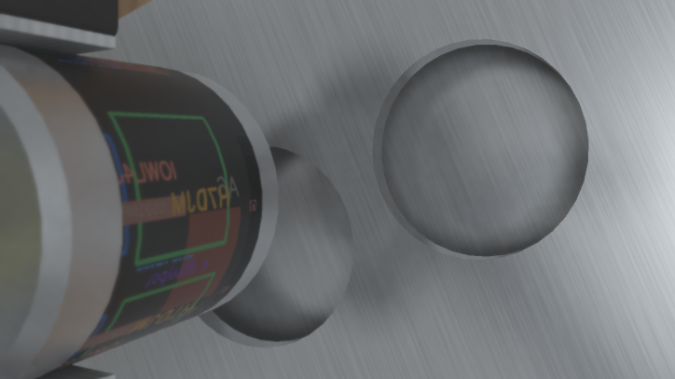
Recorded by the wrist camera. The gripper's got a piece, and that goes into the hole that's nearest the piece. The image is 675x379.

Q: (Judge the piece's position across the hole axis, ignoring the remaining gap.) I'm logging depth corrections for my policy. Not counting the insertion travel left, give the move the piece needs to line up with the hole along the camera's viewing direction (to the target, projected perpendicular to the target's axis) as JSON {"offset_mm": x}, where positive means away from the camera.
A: {"offset_mm": 2}
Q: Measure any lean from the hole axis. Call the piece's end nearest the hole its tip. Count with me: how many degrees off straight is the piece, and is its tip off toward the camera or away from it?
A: 3 degrees, toward the camera.
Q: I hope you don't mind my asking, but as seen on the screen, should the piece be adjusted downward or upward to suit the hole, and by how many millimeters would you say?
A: Downward, 13 mm
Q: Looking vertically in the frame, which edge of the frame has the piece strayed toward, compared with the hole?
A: The top edge
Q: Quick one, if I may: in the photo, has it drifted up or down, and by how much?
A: Up, 13 mm
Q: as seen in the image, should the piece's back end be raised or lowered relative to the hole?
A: it should be raised.
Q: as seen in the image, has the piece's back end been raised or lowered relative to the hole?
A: it's been lowered.
